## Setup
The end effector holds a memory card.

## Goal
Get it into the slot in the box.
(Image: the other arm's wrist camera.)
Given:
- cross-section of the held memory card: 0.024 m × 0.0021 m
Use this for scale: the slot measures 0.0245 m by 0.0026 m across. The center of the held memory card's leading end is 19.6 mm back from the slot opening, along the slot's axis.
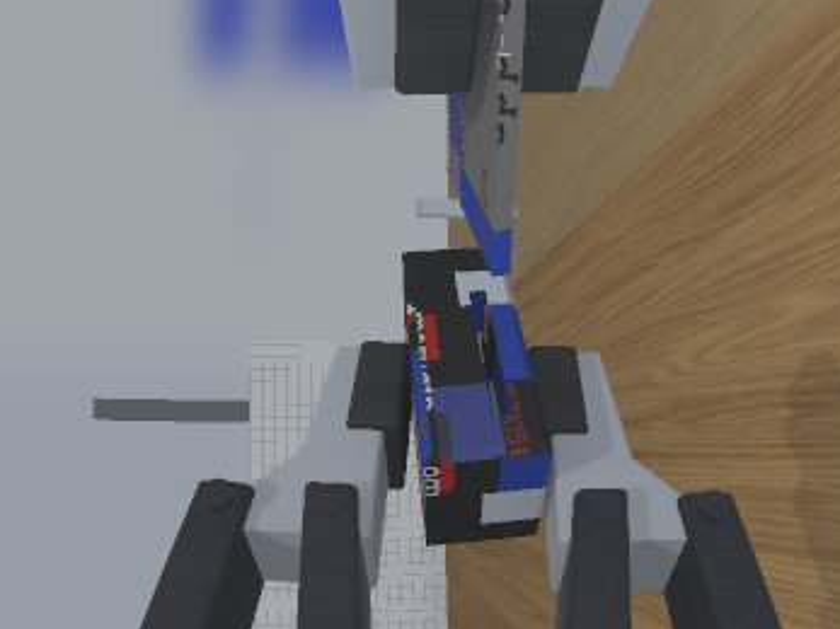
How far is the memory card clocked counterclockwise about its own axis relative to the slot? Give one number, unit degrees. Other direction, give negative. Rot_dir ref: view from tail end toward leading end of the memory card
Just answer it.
6
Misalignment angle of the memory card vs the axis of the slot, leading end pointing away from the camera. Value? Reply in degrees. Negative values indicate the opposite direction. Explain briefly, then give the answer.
Leading end at (475, 220)
20 mm back along its center line: (478, 68)
If it were straight, that would be at (482, 71)
The difference has a component of 2.8 px away from the camera
At about 3.44 px/mm, that's 2.8 / 3.44 = 0.8 mm
Its tail end leans asin(0.8 / 20) = 2° that way, so its leading end points towards the camera
So: -2
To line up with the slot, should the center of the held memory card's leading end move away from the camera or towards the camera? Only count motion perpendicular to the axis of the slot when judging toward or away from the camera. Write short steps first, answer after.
Leading end at (475, 220), slot at (488, 347)
Gap along the axis ≈ 19.6 mm
Pushed straight in, it lands at (469, 333)
Its miss has a component of 12.7 px away from the camera
Scale that way ≈ 4.97 px/mm
Offset = 12.7 / 4.97 = 2.6 mm
So: Towards
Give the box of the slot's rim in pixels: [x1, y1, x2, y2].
[468, 290, 512, 415]
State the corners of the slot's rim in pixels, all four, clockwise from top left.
(468, 291), (485, 290), (512, 414), (492, 415)
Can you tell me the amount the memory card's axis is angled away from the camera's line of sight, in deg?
58°
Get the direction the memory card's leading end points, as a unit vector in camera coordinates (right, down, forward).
[-0.03, 0.73, 0.68]
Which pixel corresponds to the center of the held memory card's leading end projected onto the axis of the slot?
(497, 233)
